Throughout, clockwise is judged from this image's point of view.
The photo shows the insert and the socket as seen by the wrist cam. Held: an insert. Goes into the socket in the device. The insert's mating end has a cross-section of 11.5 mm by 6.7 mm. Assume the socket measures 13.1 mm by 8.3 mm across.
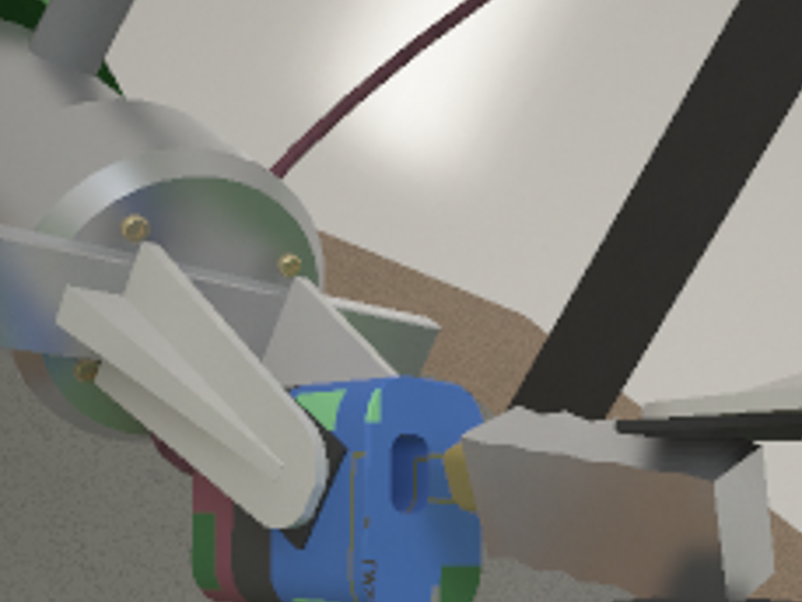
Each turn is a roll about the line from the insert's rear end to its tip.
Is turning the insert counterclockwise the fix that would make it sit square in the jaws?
No
